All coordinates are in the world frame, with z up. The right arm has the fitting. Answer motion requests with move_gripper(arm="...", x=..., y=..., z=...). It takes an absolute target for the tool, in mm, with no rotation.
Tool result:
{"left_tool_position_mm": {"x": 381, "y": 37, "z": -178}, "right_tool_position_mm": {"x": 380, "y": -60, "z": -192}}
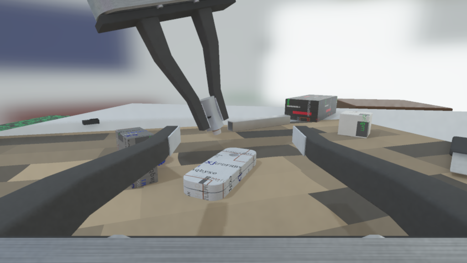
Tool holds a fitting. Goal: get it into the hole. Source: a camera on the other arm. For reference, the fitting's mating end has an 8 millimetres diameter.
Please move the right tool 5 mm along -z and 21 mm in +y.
move_gripper(arm="right", x=380, y=-39, z=-197)
